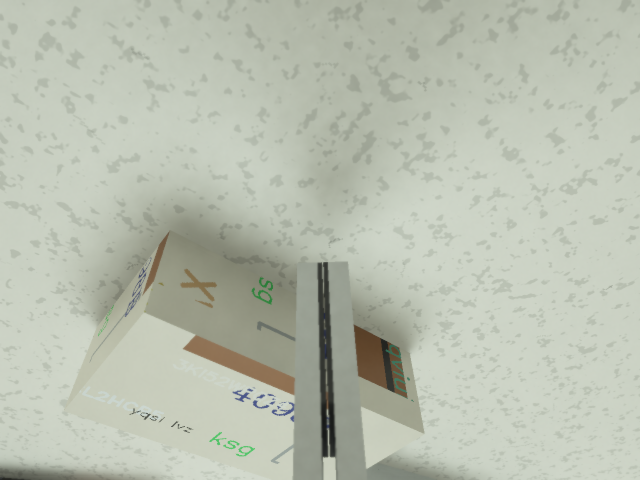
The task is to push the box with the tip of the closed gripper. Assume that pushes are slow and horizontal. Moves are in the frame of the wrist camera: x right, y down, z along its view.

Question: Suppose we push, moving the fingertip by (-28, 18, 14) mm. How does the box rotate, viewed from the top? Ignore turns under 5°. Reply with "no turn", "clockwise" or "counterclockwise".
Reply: counterclockwise

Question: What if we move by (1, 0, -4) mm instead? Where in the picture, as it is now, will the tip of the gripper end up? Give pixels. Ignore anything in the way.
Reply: (327, 293)

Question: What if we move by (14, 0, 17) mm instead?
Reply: (376, 285)
